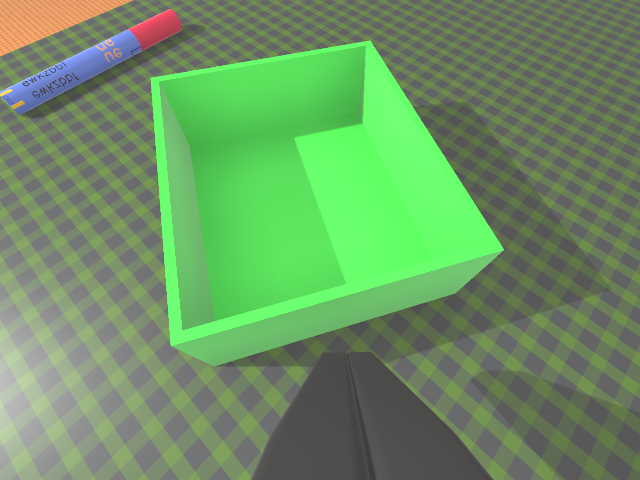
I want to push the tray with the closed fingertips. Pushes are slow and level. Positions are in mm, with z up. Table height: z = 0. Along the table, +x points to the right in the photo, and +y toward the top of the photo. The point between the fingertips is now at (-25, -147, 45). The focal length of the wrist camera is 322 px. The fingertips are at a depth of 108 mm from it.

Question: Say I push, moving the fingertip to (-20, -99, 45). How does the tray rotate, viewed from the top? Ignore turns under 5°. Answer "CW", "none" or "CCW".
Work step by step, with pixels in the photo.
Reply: The push goes from (346, 357) to (352, 233).
In the photo, it goes mostly up.
The center of mass is at (301, 192). Projected to the push's height, it's at (299, 157).
The push's line passes right of the center of mass.
Pushing up, right of the center of mass, turns it counterclockwise.
Answer: CCW

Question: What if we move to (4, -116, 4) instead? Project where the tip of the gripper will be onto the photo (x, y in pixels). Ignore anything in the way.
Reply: (396, 305)

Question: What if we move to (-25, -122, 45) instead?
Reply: (343, 287)
